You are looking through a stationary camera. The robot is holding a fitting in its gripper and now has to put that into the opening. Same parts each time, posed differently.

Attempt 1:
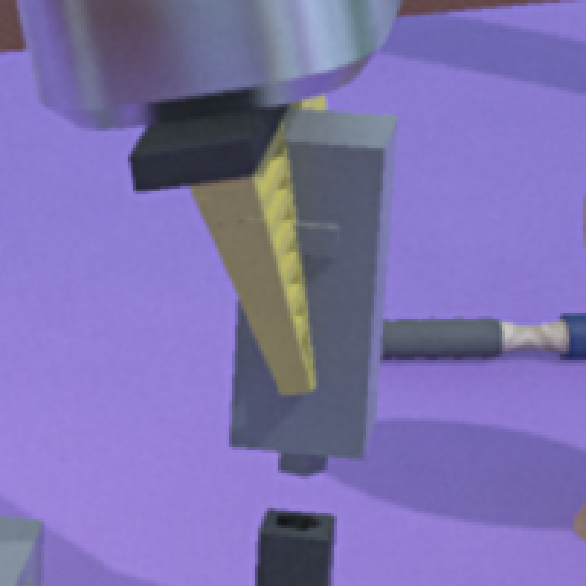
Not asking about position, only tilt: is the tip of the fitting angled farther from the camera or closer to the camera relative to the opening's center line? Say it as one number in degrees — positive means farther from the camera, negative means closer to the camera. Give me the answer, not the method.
0
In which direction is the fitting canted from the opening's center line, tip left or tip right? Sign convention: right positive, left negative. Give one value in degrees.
0
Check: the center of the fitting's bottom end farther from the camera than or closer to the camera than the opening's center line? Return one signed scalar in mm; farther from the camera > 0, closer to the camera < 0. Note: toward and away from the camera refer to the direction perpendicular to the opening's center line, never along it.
0.0
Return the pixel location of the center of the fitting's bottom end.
[300, 469]
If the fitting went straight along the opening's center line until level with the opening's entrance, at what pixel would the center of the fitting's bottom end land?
[297, 522]

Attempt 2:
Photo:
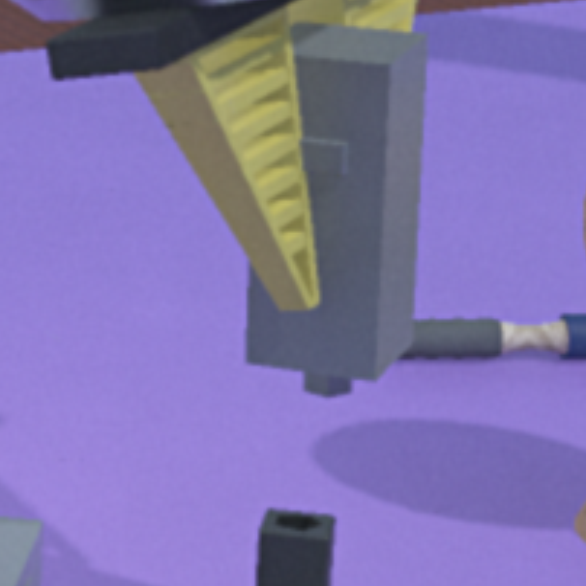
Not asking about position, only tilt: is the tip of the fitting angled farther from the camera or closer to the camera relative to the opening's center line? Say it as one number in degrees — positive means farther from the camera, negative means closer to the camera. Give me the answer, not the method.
1
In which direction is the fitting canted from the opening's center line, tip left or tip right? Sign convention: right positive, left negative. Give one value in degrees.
1
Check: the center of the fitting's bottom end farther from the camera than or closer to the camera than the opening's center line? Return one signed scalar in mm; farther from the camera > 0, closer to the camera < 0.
-1.4
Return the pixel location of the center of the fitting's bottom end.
[327, 390]
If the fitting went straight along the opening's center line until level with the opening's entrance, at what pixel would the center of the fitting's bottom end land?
[318, 526]

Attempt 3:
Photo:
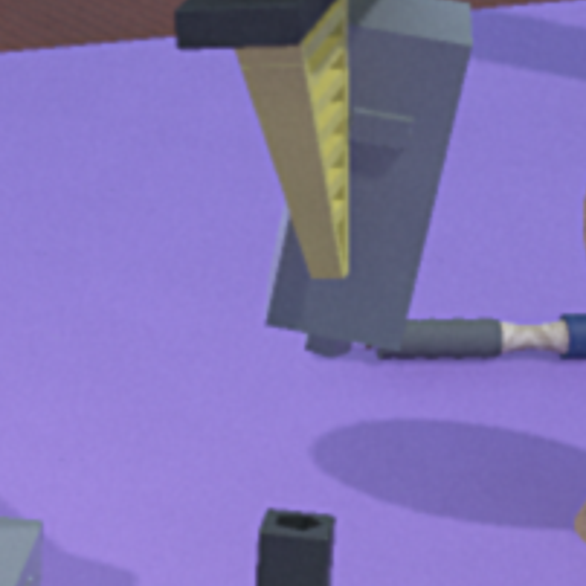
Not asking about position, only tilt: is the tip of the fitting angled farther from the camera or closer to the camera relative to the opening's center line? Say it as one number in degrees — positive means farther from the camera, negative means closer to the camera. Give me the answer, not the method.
5
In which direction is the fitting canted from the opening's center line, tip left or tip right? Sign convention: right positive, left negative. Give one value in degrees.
-8
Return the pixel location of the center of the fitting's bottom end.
[324, 348]
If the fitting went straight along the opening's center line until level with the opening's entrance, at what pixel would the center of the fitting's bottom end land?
[313, 523]

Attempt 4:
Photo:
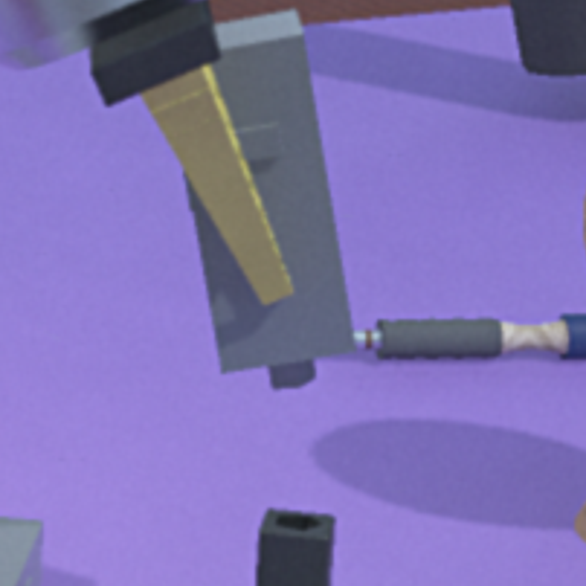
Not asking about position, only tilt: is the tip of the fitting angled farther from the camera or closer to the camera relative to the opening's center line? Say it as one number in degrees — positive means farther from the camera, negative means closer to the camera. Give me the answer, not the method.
-2
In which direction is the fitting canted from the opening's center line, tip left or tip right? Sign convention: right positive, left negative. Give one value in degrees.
13
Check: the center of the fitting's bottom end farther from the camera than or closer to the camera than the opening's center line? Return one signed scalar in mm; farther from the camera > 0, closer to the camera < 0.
-4.7
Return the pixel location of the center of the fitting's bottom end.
[291, 382]
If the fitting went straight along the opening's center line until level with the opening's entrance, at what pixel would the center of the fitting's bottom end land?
[282, 531]

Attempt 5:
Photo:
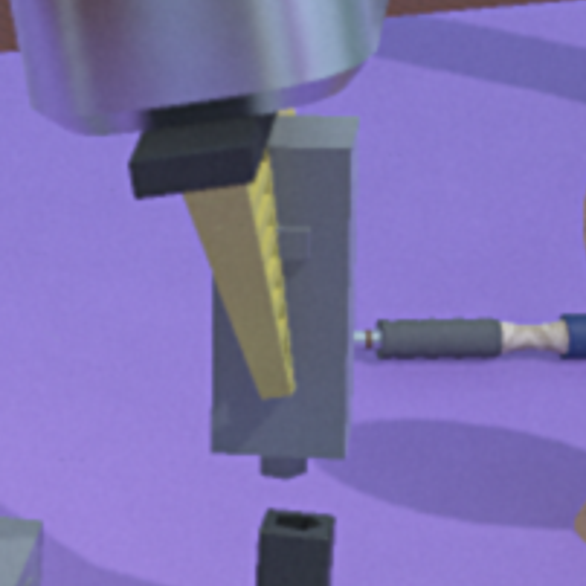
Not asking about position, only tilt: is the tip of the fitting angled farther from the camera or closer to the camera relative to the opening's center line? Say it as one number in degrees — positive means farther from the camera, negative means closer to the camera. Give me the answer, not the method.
0
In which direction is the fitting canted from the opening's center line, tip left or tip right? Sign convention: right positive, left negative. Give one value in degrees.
2
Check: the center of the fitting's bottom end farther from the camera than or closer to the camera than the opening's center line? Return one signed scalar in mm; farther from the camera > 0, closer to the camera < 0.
1.9
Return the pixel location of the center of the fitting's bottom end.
[281, 472]
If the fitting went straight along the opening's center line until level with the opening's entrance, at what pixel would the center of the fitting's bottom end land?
[279, 516]

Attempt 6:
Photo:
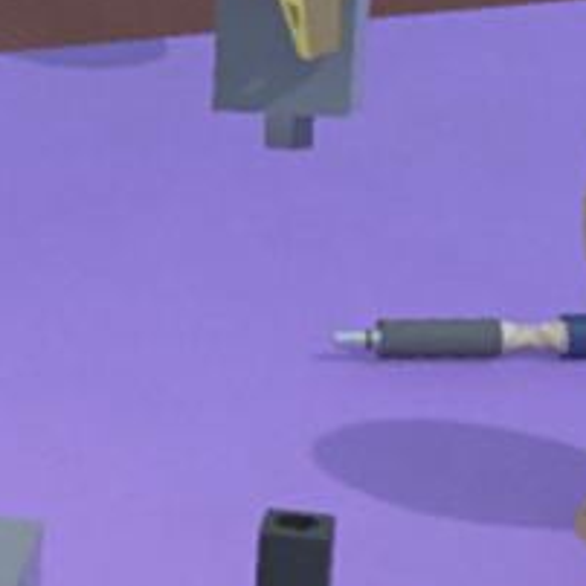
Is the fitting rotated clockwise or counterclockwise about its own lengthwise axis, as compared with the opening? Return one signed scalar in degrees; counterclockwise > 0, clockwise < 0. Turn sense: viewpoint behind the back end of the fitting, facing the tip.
0
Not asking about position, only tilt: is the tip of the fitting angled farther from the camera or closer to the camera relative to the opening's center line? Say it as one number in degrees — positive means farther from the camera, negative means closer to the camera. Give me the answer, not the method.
-9
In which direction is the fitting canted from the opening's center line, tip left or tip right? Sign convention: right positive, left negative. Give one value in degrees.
0
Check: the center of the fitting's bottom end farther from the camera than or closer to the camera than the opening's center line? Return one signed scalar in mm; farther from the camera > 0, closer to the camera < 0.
0.1
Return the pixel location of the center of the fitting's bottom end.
[286, 147]
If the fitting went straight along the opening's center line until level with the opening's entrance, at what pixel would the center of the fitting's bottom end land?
[263, 519]

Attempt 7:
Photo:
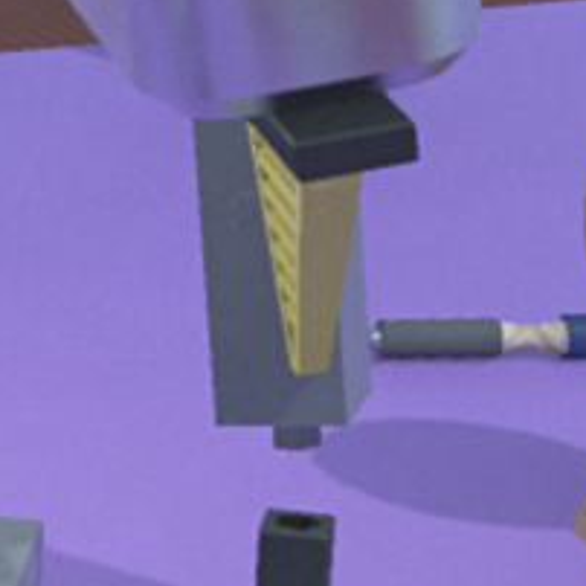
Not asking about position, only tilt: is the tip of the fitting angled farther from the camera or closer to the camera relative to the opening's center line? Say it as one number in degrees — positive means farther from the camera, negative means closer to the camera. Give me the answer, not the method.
-3
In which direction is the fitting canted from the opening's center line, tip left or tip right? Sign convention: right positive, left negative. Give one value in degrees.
7
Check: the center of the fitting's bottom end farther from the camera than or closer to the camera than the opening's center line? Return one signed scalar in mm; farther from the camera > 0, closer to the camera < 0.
2.5
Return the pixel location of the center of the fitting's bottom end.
[297, 445]
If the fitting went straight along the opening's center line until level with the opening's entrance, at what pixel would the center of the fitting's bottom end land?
[292, 516]

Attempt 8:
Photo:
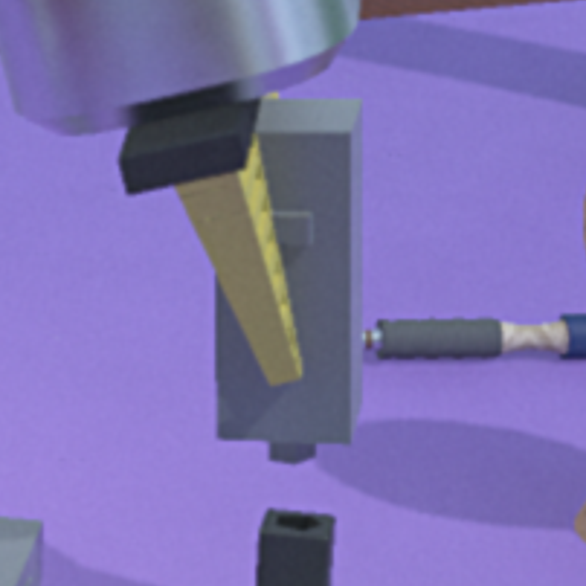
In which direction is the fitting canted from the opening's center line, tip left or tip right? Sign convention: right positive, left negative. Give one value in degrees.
4
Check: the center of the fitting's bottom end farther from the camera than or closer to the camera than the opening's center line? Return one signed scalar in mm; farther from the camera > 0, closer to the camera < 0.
0.2
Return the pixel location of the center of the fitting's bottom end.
[290, 457]
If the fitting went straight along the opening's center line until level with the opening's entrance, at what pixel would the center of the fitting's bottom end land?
[286, 520]
